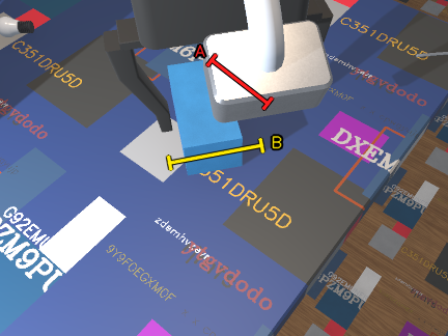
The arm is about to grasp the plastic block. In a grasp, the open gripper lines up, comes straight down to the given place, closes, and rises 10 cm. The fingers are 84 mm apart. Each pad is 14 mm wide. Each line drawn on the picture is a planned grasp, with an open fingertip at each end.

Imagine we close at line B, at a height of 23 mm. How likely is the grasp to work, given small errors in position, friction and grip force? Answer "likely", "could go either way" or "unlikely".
likely
